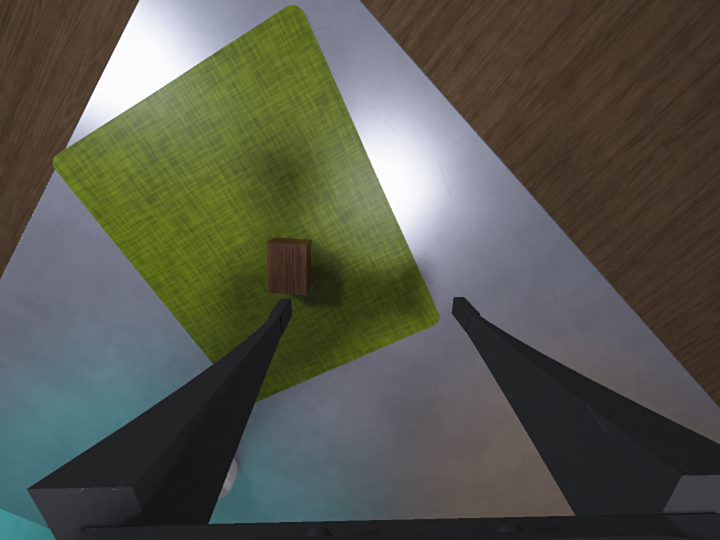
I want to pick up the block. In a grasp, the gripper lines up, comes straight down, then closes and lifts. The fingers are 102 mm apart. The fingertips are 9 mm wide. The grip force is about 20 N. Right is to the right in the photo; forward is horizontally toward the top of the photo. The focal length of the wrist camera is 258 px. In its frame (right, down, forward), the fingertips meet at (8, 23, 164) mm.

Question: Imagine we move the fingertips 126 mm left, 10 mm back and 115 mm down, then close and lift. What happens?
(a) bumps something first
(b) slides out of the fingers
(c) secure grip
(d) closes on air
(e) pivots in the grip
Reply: a

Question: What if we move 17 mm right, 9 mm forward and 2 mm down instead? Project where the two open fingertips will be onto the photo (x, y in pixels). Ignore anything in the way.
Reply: (318, 292) and (479, 290)

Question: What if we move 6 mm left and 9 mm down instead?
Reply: (286, 301) and (438, 299)

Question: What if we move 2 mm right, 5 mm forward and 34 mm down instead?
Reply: (304, 281) and (439, 280)
